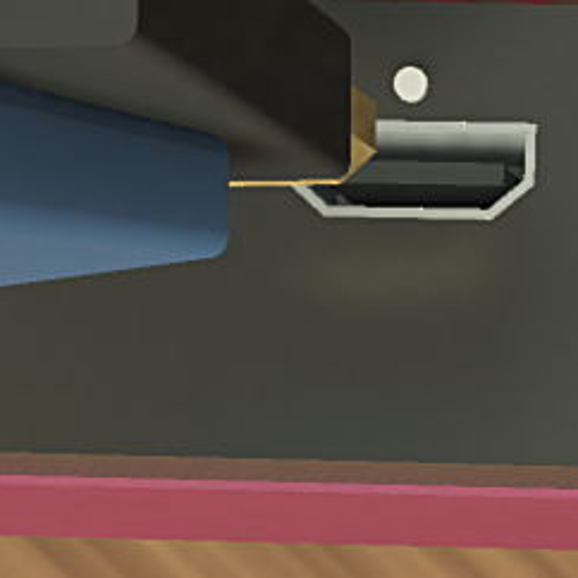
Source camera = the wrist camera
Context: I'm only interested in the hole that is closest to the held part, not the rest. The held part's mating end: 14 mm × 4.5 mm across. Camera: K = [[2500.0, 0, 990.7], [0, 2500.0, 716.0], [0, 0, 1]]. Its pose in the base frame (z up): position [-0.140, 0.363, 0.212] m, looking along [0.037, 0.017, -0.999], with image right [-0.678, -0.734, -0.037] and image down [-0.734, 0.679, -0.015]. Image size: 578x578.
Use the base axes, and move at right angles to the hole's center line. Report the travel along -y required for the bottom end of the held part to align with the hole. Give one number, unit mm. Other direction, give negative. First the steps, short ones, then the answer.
Move right ≈ 5.7 mm, along [-0.68, -0.73, 0.00]
Move toward the bottom of the picture ≈ -1.2 mm, along [-0.73, 0.68, 0.00]
y: 5.7 × -0.73 + -1.2 × 0.68 = -5.0 mm
Answer: 5.0
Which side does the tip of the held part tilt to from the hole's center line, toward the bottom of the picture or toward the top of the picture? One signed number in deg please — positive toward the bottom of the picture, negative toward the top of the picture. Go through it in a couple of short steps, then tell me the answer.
Tip at [257, 146]
20 mm back along its center line: [104, 53]
If it were straight, that would be at [121, 47]
The difference has a component of 6.2 px toward the bottom of the picture
At about 20.42 px/mm, that's 6.2 / 20.42 = 0.3 mm
Its rear end leans asin(0.3 / 20) = 1° that way, so its tip points toward the top of the picture
Answer: -1
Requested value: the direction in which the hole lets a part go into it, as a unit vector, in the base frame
[0.00, 0.00, -1.00]
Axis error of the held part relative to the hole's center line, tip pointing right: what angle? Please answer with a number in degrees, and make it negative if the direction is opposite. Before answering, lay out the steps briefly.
Tip at [257, 146]
20 mm back along its center line: [104, 53]
If it were straight, that would be at [121, 47]
The difference has a component of 16.8 px left
At about 20.22 px/mm, that's 16.8 / 20.22 = 0.8 mm
Its rear end leans asin(0.8 / 20) = 2° that way, so its tip points right
Answer: 2
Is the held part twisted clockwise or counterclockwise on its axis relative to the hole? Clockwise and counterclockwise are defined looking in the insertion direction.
Counterclockwise
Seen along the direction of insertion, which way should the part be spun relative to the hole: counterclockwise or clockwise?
It should be spun clockwise.
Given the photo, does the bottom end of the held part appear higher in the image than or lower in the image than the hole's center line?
Lower
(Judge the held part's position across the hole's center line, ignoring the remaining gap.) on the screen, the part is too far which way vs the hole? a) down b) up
a
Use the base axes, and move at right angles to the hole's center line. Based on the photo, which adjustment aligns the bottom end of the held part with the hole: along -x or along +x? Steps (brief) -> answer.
Move right ≈ 5.7 mm, along [-0.68, -0.73, 0.00]
Move toward the bottom of the picture ≈ -1.2 mm, along [-0.73, 0.68, 0.00]
x: 5.7 × -0.68 + -1.2 × -0.73 = -3.0 mm
Answer: -x
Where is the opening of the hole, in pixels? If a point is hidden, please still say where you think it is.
[409, 169]
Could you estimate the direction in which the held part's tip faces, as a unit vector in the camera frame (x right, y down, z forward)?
[0.08, 0.00, 1.00]
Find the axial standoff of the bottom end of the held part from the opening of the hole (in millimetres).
10.9 mm
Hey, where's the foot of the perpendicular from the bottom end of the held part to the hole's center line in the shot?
[357, 124]
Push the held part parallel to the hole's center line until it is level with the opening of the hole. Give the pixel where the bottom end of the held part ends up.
[316, 190]
